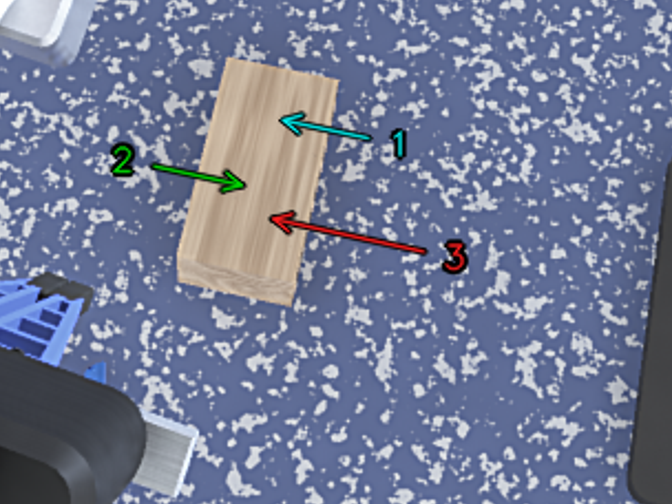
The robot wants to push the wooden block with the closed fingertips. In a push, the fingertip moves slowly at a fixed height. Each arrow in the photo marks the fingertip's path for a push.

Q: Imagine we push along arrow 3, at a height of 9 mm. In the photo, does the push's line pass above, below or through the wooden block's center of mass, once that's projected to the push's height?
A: Below it

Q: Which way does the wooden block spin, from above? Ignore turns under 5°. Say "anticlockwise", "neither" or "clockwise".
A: clockwise
